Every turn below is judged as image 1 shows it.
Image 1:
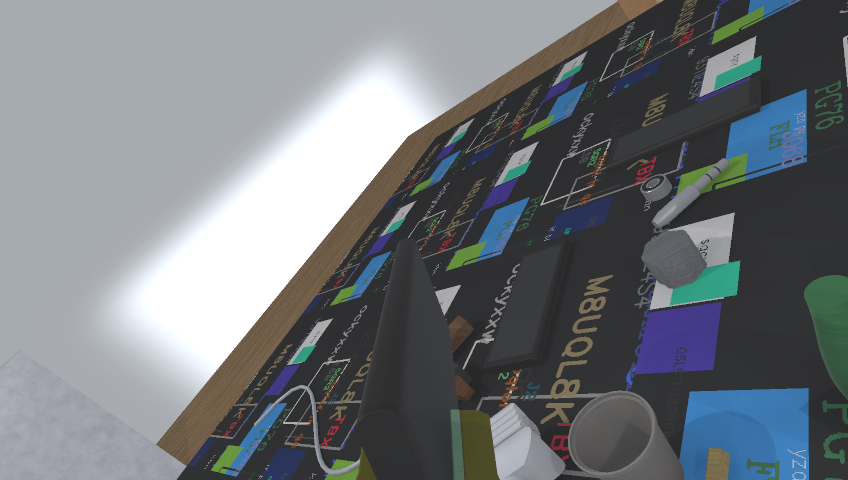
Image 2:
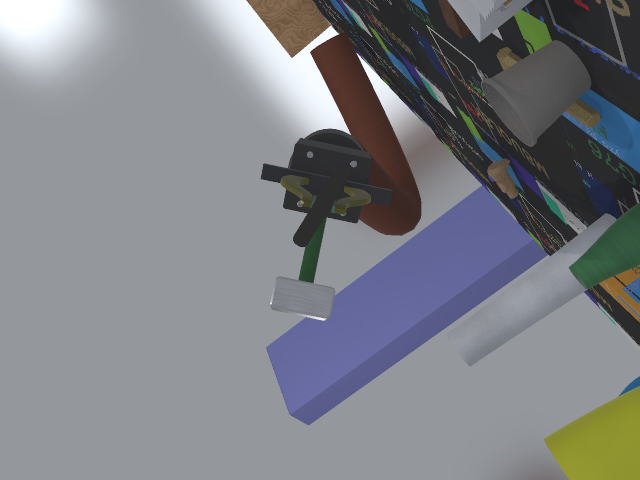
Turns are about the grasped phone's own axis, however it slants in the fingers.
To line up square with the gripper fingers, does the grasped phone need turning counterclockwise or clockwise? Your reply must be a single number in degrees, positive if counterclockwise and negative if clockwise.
-20

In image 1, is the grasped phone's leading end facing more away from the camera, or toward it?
Away
